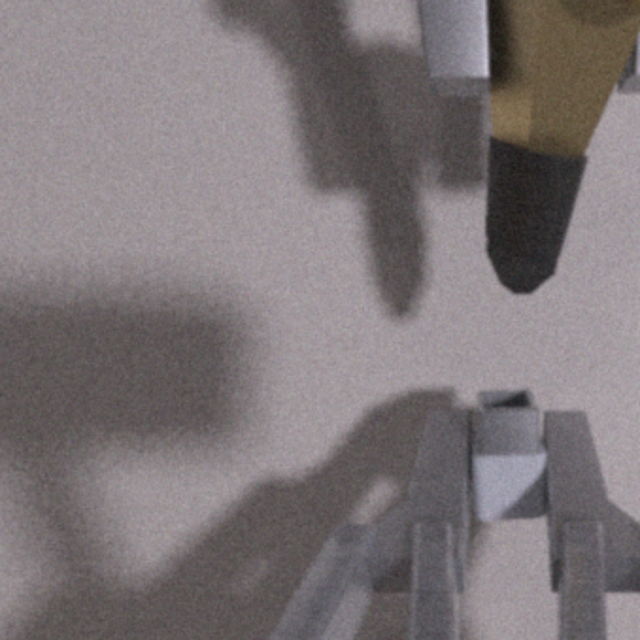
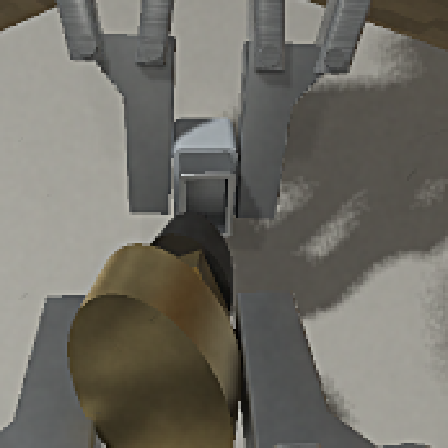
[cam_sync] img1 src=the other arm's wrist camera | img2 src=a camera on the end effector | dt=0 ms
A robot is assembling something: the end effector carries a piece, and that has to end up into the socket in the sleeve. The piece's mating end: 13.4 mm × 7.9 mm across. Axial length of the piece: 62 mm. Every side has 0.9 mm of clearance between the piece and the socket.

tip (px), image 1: (515, 288)
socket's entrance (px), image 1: (505, 398)
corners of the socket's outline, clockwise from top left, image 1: (483, 391), (525, 390), (531, 407), (483, 408)
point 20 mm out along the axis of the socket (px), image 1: (503, 304)
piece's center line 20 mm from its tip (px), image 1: (533, 175)
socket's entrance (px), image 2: (206, 207)
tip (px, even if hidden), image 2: (202, 240)
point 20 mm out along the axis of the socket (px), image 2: (211, 258)
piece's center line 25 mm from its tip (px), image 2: (187, 290)
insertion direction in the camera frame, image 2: [-0.04, -0.68, 0.73]
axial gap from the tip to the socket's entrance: 23 mm
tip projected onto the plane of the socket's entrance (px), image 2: (198, 180)
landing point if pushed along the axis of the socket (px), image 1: (517, 407)

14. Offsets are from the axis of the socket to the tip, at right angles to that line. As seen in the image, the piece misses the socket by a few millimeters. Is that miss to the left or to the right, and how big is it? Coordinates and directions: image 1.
To the right, 2 mm

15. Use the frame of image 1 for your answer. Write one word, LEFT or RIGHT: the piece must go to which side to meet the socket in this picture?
LEFT

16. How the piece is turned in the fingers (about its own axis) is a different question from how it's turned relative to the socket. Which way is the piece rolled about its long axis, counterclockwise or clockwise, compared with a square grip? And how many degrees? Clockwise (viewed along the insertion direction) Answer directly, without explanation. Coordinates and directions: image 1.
23 degrees counterclockwise

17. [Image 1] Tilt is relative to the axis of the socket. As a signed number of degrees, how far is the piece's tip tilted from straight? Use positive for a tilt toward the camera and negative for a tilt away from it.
-14°

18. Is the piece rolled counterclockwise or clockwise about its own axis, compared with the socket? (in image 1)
counterclockwise

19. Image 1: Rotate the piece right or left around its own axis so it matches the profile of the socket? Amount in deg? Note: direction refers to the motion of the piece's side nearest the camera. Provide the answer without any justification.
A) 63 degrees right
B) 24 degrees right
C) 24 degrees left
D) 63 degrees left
C

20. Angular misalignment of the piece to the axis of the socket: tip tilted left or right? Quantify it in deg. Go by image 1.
10 degrees left

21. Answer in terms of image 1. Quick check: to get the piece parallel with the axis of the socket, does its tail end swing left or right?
left

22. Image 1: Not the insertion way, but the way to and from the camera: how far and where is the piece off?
7 mm too close to the camera

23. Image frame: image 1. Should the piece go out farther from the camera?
Yes

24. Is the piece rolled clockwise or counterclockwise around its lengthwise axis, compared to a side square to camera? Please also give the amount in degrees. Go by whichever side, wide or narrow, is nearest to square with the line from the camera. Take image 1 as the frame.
30 degrees counterclockwise
